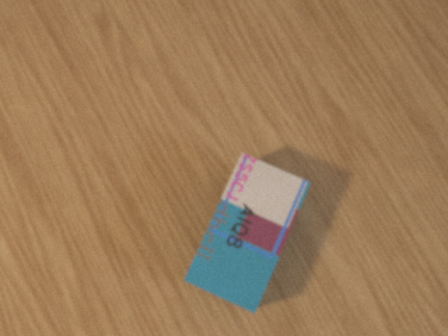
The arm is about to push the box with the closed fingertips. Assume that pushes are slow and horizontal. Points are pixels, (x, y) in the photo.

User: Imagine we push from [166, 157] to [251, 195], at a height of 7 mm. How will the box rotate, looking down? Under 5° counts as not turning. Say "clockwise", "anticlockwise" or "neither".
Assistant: clockwise
